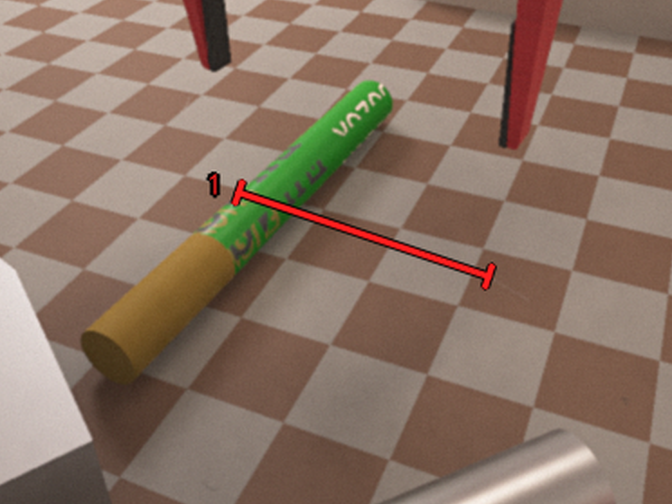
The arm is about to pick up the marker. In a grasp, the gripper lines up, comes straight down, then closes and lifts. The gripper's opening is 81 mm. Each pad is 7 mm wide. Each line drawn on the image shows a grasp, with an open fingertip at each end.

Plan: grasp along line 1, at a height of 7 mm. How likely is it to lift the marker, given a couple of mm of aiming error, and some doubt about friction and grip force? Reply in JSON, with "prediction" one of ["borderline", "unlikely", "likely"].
{"prediction": "likely"}
